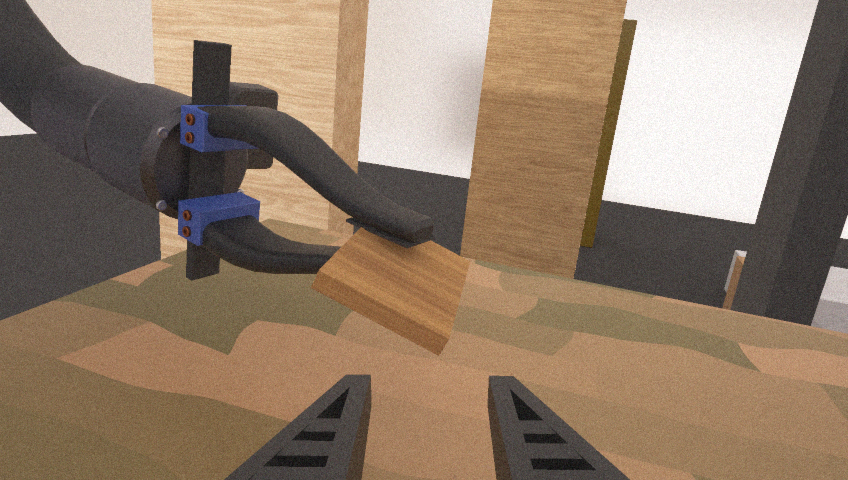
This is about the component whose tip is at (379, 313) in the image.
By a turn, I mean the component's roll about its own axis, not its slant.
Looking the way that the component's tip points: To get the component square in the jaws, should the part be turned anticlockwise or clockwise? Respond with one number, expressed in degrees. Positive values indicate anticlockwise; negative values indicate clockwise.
-16

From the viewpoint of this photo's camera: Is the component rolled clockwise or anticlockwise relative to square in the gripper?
clockwise

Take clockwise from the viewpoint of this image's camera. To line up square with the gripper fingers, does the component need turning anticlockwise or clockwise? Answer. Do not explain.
anticlockwise
